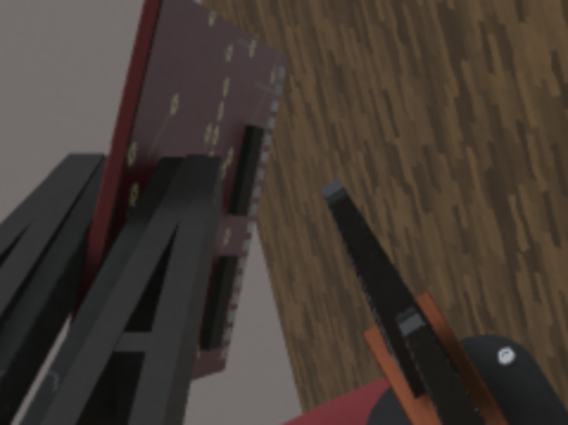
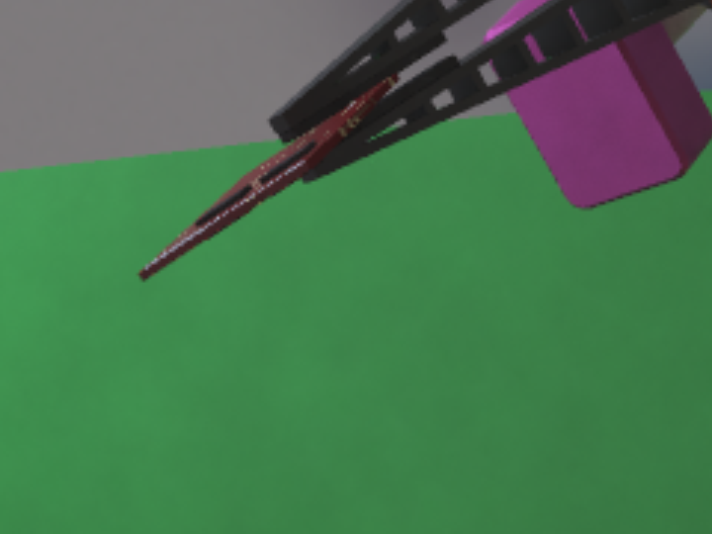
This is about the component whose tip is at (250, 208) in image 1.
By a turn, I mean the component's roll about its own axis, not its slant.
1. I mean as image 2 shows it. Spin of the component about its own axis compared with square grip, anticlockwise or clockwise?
anticlockwise
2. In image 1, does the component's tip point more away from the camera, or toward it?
away
